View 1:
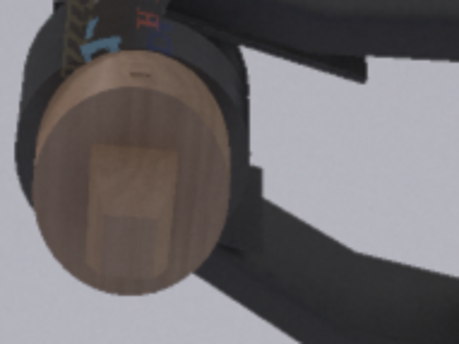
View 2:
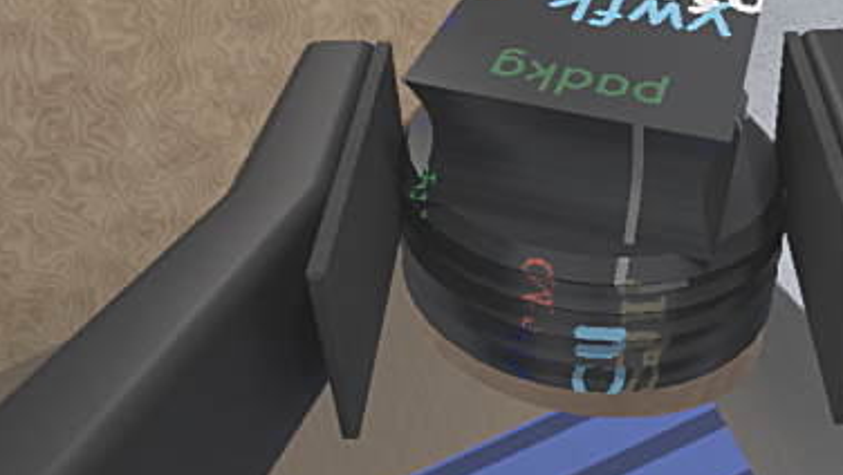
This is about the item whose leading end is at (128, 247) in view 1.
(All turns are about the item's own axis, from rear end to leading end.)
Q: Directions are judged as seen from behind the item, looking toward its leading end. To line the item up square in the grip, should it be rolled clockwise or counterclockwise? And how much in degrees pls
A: Counterclockwise, 15 degrees
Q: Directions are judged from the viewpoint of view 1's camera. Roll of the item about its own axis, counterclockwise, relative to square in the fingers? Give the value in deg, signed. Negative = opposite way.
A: 15
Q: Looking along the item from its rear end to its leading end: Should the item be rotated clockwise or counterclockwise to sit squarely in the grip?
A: Counterclockwise
